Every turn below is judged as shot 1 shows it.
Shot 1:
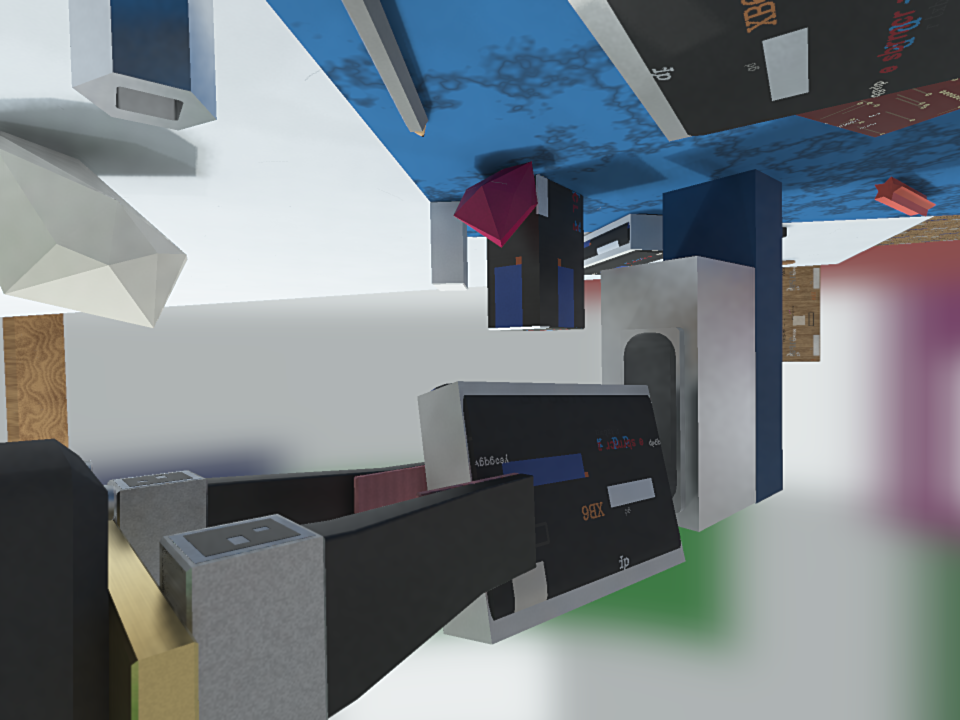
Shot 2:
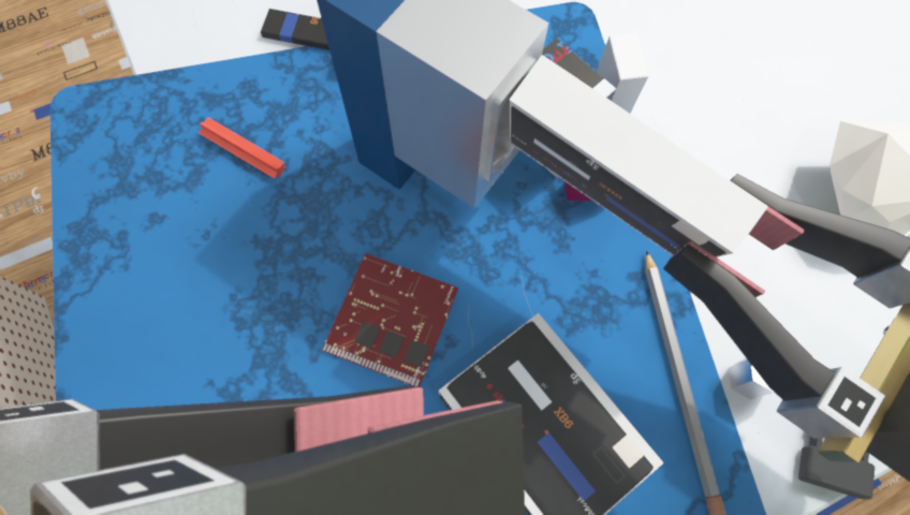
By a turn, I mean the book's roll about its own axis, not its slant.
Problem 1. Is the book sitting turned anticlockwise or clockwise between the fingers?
anticlockwise

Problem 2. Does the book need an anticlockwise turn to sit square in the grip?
no
